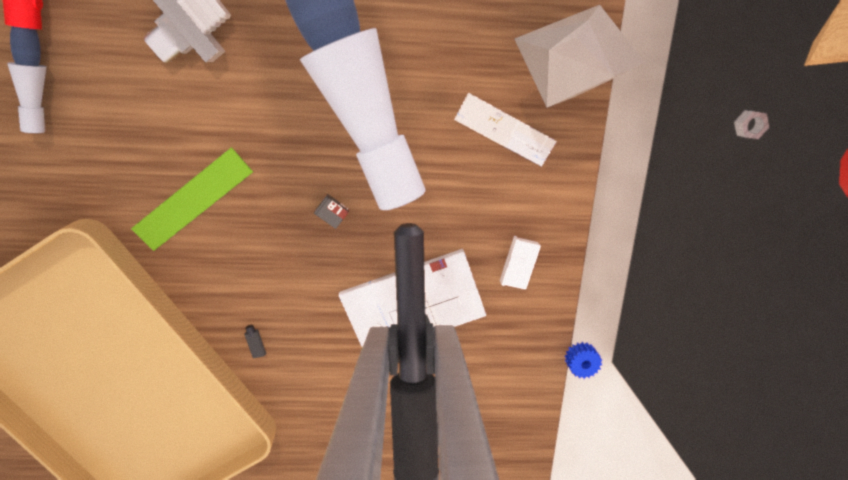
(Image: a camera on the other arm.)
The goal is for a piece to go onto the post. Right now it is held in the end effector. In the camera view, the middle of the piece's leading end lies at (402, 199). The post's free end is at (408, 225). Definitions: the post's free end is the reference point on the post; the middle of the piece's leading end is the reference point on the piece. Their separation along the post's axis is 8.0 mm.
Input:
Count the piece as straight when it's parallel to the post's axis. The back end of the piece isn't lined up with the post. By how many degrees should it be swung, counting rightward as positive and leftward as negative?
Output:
+20.2°
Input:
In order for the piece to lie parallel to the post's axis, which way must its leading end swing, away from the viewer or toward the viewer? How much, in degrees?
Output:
toward, 0.7°
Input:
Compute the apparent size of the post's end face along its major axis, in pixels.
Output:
17 px
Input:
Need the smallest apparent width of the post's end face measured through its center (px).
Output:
4 px
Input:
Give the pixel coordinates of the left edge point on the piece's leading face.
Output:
(379, 208)
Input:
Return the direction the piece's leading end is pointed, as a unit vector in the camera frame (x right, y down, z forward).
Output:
[0.36, 0.88, 0.30]
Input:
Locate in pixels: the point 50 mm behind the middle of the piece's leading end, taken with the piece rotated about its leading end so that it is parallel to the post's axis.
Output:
(396, 10)
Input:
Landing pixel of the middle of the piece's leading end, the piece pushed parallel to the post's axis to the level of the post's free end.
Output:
(403, 226)
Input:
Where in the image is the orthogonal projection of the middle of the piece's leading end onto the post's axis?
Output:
(407, 198)
